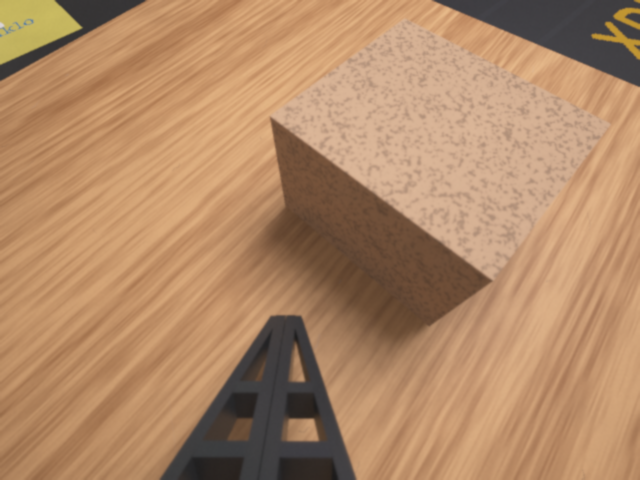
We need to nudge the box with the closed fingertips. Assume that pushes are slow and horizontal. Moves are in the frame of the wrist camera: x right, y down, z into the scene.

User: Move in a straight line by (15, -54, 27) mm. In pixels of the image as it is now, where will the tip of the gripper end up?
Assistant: (334, 158)

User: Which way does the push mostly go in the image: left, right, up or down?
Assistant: up

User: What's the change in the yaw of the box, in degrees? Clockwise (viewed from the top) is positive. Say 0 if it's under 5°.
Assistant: 28
